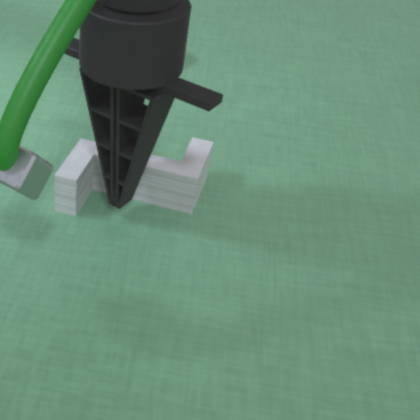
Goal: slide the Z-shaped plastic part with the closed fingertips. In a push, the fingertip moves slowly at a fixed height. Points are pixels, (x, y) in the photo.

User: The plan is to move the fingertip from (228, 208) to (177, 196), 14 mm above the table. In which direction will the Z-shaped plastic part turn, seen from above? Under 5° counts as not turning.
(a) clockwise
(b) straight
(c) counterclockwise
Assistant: b
